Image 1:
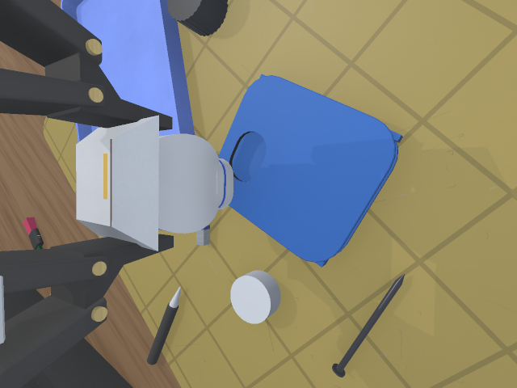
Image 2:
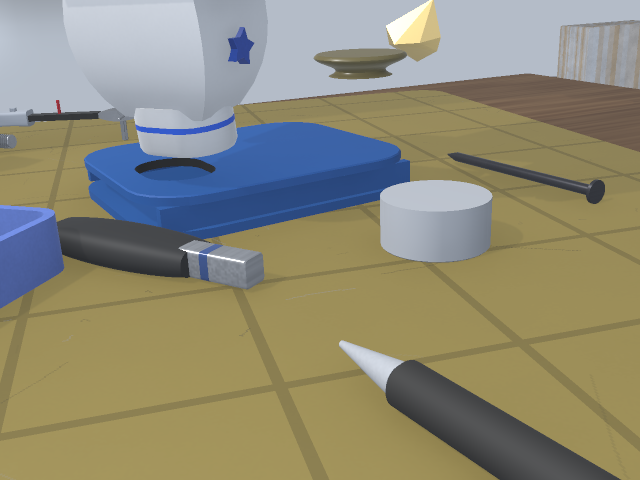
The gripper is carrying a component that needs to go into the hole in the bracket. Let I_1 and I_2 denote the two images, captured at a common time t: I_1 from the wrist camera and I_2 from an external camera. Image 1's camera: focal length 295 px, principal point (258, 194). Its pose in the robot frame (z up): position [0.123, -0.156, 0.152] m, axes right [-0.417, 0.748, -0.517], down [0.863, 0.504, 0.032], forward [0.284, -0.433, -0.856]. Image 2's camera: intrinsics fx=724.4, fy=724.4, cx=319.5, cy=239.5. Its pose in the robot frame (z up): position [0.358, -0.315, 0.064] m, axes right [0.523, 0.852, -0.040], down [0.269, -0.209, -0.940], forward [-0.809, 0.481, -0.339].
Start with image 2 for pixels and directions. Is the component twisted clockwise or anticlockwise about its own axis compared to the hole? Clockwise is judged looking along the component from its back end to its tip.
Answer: Anticlockwise
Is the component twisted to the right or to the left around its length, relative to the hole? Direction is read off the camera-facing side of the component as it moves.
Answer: Right
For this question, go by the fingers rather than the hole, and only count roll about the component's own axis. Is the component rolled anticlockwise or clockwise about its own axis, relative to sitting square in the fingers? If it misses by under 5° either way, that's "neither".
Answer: neither
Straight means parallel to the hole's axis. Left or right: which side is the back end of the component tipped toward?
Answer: Left
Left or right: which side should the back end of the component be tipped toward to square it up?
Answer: Right
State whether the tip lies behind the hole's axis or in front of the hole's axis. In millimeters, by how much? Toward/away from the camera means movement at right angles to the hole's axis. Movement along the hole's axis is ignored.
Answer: In front, 18 mm
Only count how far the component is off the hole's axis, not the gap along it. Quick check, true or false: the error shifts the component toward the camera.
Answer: True
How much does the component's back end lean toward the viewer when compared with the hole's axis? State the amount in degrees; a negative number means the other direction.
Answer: 4
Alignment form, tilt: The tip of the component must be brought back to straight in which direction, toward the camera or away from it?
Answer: The tip must be brought back 4° toward the camera.
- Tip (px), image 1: (220, 184)
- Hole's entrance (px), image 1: (247, 156)
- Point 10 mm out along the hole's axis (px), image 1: (236, 155)
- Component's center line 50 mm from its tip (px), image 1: (136, 183)
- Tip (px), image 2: (189, 145)
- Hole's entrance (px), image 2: (174, 168)
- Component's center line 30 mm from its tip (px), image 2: (168, 32)
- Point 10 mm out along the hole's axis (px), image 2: (171, 135)
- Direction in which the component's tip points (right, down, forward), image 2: [0.10, 0.90, 0.42]
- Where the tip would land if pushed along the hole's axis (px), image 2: (193, 182)
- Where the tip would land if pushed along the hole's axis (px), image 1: (232, 184)
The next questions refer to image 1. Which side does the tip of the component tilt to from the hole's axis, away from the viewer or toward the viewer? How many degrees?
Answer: Toward, 6°
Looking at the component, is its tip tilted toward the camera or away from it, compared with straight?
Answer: toward
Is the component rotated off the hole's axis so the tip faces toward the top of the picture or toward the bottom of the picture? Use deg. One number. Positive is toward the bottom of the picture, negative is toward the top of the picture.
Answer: 0
